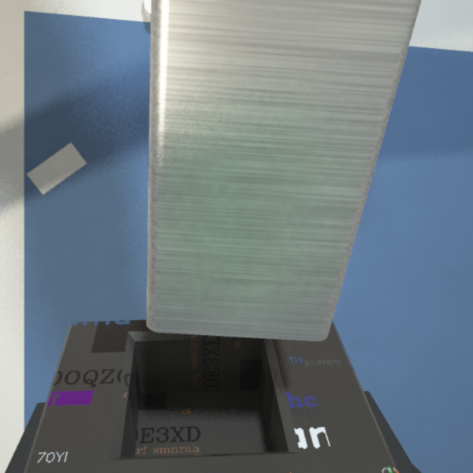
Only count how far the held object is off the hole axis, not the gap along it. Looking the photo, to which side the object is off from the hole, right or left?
Right
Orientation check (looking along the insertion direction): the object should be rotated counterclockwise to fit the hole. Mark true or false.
True
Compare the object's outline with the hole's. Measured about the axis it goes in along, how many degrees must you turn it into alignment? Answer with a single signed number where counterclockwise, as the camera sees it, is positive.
+2 degrees
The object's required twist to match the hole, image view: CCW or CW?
CCW
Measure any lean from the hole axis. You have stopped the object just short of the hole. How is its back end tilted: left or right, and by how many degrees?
Right, 5°
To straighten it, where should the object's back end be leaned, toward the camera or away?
It should be leaned away from the camera.
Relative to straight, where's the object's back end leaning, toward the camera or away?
It's leaning toward the camera.
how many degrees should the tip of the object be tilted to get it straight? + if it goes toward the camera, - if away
+2°
